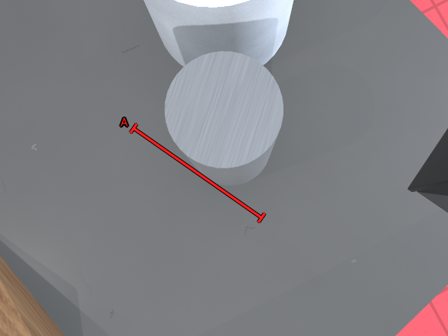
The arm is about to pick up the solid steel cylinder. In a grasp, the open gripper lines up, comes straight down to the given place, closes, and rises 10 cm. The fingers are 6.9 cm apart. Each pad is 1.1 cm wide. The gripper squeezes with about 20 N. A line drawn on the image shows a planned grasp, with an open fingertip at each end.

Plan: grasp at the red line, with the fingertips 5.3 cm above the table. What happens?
It slips out as the fingers close.
